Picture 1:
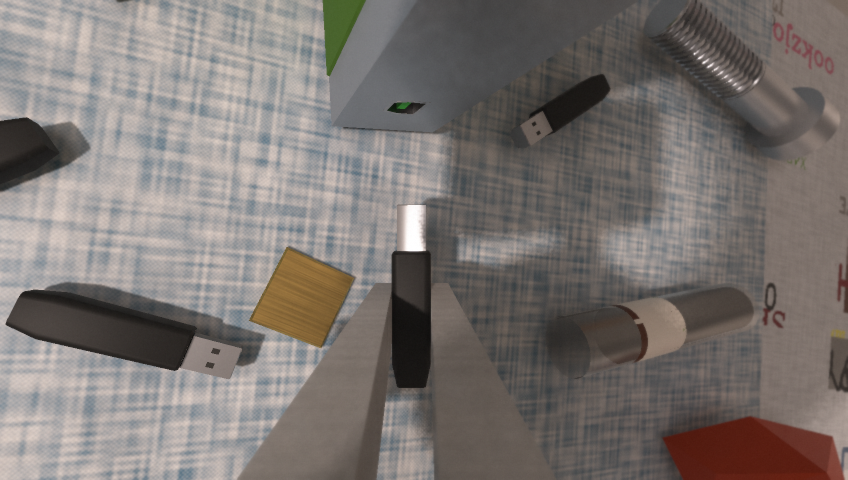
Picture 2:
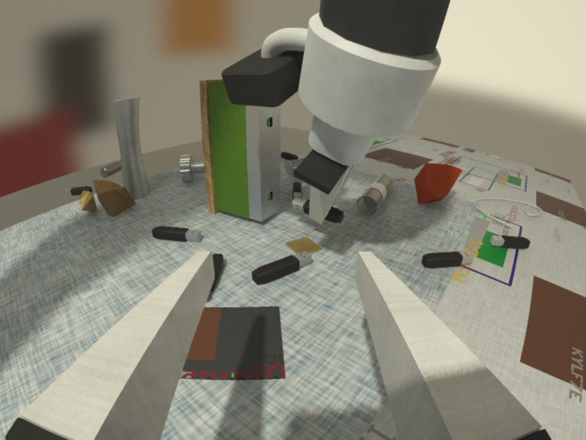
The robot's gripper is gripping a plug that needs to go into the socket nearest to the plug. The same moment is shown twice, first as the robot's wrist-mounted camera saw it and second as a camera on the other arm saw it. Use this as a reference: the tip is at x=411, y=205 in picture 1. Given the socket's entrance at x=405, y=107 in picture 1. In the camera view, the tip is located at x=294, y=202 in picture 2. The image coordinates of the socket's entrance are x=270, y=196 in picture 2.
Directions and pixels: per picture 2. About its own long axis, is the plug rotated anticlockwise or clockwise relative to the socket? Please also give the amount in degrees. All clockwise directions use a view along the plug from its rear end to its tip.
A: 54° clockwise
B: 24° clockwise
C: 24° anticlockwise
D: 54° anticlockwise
C

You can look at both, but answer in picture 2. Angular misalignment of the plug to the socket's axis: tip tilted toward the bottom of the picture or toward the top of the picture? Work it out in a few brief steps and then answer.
Tip at x=294, y=202
30 mm back along its center line: x=324, y=212
If it were straight, that would be at x=325, y=210
The difference has a component of 2.1 px toward the bottom of the picture
At about 1.19 px/mm, that's 2.1 / 1.19 = 1.8 mm
Its rear end leans asin(1.8 / 30) = 3° that way, so its tip points toward the top of the picture
Answer: up

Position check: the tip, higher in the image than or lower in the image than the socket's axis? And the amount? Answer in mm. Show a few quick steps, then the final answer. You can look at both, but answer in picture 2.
Tip at x=294, y=202, socket at x=270, y=196
Gap along the axis ≈ 25.0 mm
Pushed straight in, it lands at x=270, y=196
Its miss has a component of 0.6 px toward the bottom of the picture
Scale that way ≈ 1.08 px/mm
Offset = 0.6 / 1.08 = 0.6 mm
Answer: lower, 0.6 mm

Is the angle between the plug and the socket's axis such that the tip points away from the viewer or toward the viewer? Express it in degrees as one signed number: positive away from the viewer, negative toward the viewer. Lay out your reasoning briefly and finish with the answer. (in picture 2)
If it were straight, the plug would be seen about 63° from end-on
It's seen about 62° from end-on
Its rear end leans 63 - 62 = 1° toward the viewer, so its tip points away from the viewer
Answer: +1

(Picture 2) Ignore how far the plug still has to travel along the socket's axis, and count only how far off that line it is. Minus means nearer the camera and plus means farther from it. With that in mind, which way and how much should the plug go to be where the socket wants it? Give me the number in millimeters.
-1.1 mm
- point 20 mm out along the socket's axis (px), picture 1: x=409, y=185
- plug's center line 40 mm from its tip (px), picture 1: x=411, y=358
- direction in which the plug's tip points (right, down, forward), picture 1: [0.00, -1.00, -0.02]
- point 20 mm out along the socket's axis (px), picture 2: x=289, y=200
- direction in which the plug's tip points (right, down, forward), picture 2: [-0.84, -0.29, 0.46]
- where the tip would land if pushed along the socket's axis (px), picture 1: x=406, y=109
